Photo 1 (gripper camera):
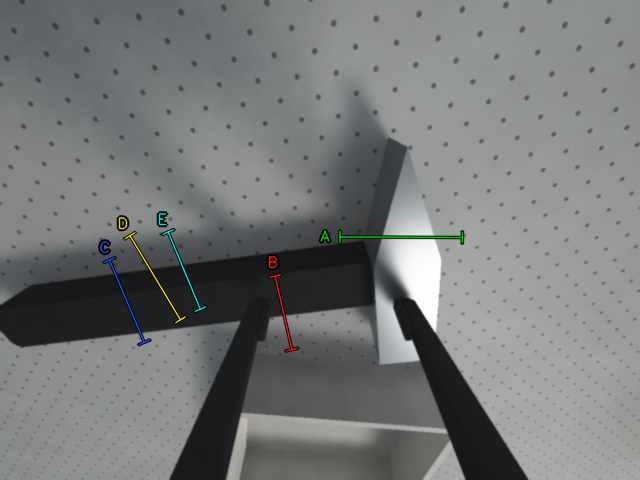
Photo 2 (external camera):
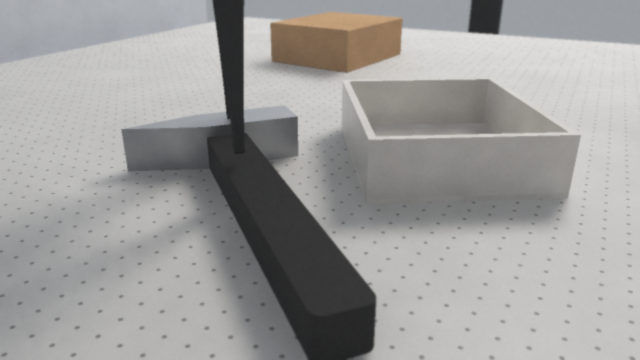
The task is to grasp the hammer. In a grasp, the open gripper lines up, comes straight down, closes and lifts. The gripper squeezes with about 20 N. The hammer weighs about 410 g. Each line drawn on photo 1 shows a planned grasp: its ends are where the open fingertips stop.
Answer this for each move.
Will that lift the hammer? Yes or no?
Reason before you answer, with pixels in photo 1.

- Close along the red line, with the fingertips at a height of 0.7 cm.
Open fingertips: (275, 276) and (291, 349)
Way in: a finger hits the hammer at (276, 289).
Answer: No
